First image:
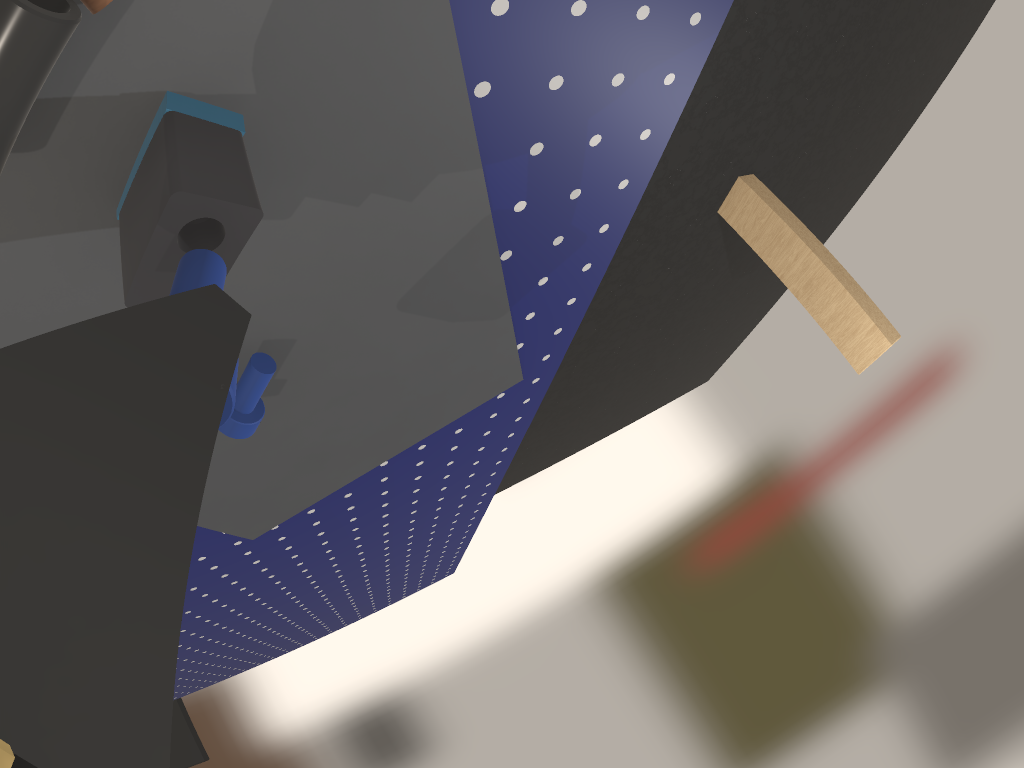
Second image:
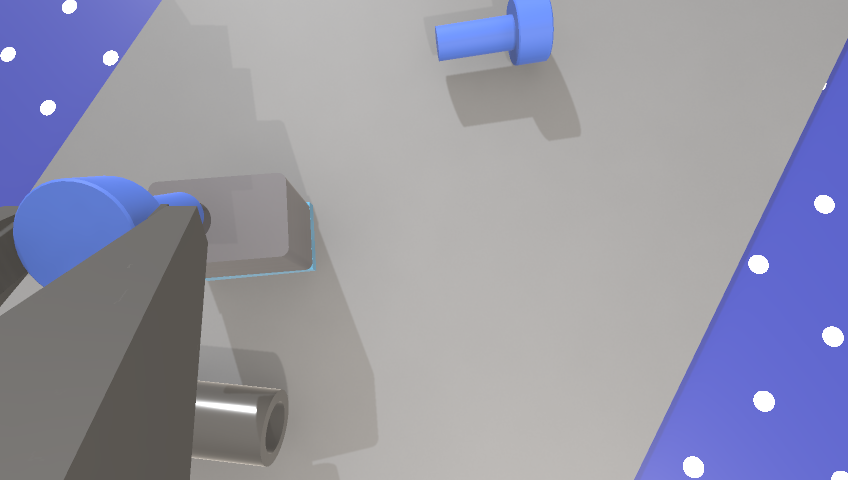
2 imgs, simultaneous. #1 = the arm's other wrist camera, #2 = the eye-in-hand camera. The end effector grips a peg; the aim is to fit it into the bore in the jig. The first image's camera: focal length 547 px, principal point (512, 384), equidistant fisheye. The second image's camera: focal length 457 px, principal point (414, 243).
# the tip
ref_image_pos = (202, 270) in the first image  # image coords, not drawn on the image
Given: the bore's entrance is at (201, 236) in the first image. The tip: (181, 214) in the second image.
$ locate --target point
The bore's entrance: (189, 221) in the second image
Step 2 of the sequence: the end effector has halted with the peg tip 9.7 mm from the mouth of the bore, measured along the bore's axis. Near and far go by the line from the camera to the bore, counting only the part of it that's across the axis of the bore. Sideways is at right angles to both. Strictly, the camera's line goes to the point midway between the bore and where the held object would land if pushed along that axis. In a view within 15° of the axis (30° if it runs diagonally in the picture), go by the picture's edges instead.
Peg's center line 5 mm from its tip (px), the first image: (199, 282)
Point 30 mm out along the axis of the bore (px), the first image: (221, 329)
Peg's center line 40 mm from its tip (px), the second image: (79, 240)
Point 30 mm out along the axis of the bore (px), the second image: (131, 194)
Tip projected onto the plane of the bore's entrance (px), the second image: (196, 221)
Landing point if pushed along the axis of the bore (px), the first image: (197, 242)
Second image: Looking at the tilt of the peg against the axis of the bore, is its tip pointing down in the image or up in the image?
Up
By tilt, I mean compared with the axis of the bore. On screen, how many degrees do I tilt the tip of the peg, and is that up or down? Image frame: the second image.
19°, down
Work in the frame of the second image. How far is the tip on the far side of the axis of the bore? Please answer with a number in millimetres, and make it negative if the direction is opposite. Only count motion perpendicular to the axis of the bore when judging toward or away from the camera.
-2.0
